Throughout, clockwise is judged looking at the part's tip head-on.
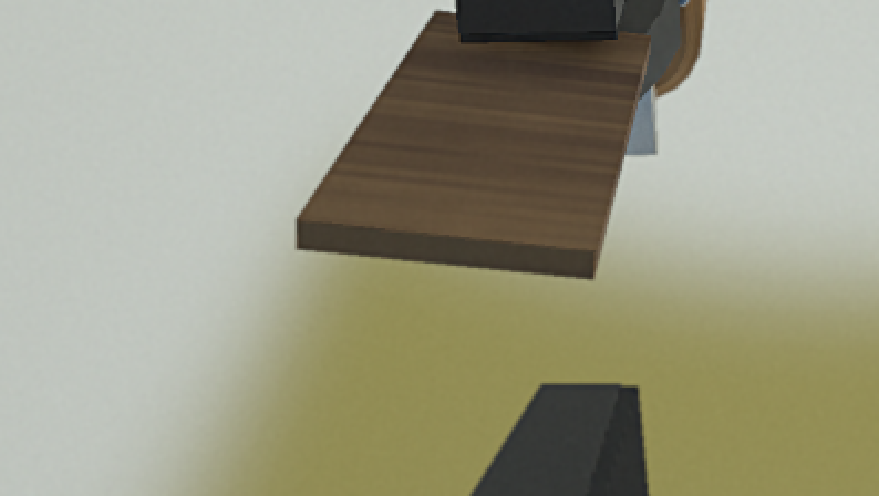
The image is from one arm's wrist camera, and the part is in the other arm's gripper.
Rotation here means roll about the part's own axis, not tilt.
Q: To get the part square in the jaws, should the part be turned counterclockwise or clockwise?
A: Counterclockwise

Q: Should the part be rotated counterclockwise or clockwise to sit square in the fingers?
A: Counterclockwise
